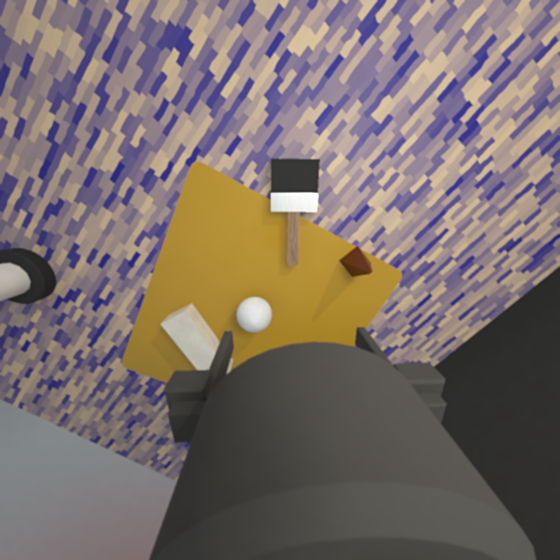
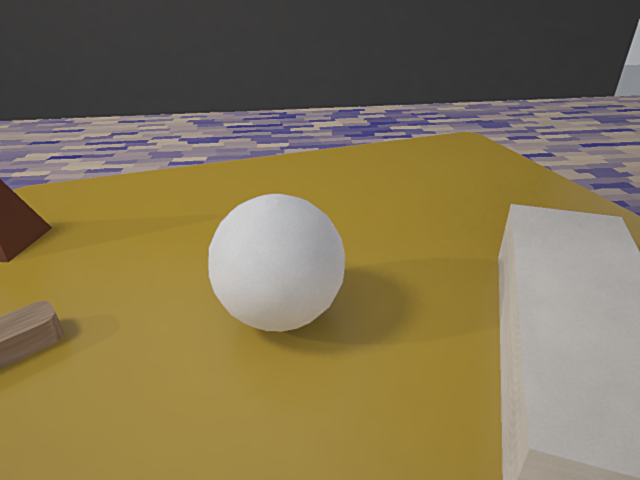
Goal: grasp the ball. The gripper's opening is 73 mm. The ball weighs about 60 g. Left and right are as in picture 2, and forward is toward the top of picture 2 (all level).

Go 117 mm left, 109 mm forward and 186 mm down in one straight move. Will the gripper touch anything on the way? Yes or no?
No
